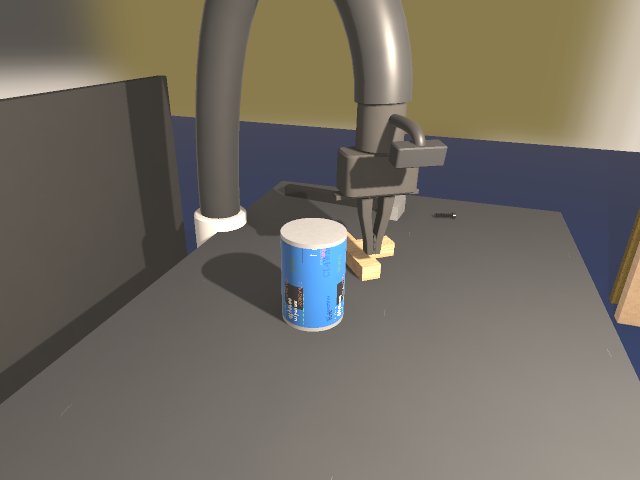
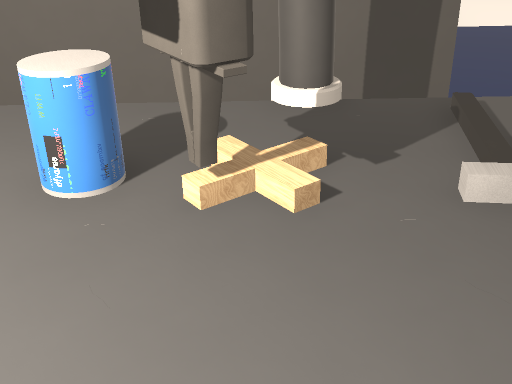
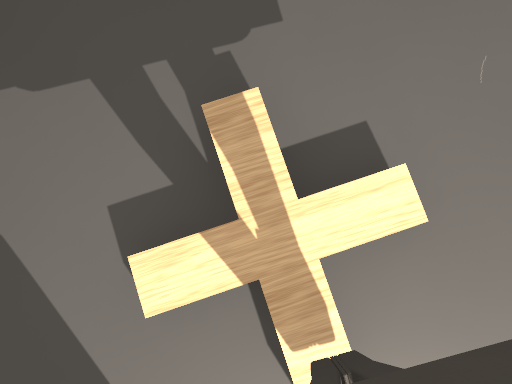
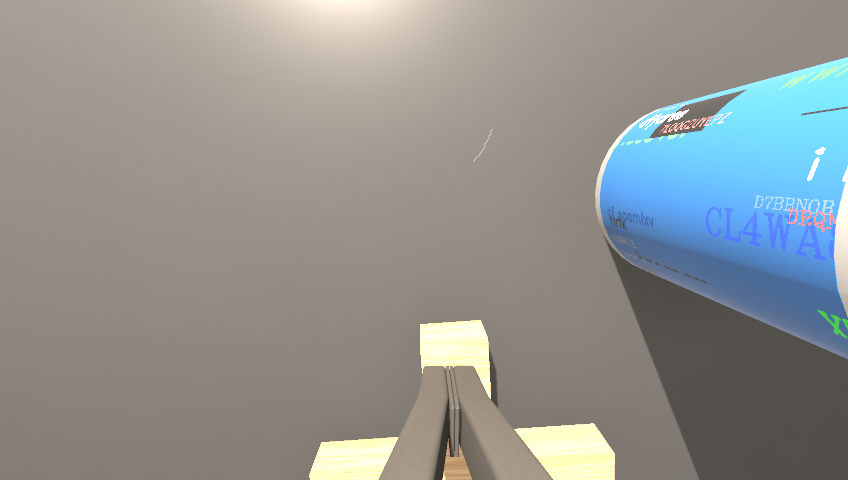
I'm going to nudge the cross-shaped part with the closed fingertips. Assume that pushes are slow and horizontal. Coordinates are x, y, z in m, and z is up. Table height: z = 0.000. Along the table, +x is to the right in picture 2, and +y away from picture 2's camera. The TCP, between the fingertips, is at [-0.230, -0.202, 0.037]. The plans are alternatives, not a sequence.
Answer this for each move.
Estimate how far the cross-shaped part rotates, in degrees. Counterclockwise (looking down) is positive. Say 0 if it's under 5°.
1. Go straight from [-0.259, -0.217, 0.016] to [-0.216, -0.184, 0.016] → 0
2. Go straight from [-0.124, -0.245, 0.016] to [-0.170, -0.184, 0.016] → 0
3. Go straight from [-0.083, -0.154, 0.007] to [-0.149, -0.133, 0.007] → 20
